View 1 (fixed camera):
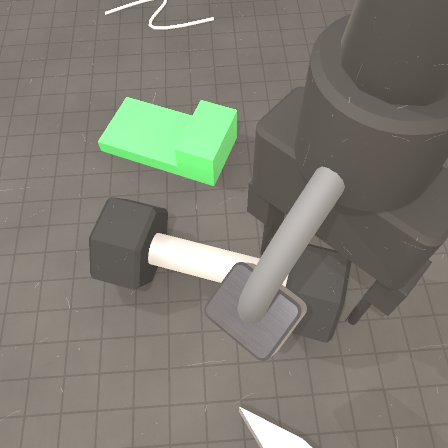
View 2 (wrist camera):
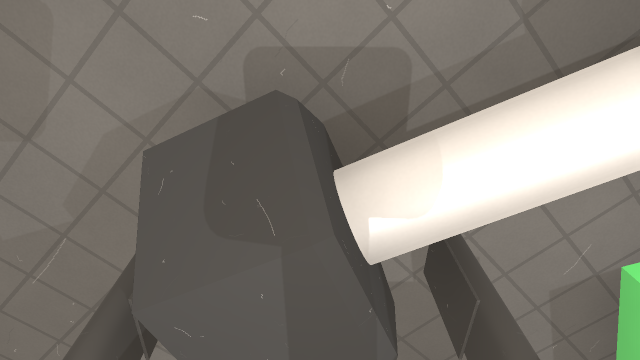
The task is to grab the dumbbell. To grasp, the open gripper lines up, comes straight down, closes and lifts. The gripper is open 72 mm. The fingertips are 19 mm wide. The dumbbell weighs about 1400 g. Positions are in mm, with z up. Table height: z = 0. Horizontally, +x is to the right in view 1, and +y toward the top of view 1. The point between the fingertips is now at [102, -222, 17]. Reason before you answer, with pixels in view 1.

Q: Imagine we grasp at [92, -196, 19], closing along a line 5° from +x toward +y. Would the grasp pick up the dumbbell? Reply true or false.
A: Open fingertips: [249, 250] and [342, 242]
Their height above the table: 19 mm
Way in: clear.
The fingers overlap it by 25 mm from their tips.
They meet a corner or a slope.
That's too steep for friction to hold.
Answer: false
